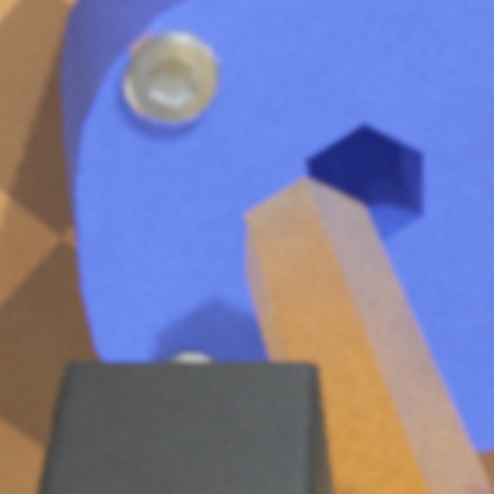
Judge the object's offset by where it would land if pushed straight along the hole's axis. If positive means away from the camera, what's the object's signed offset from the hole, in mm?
-2.7 mm
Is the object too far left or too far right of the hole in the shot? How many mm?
Left, 4.1 mm
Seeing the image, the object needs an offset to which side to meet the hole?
The right
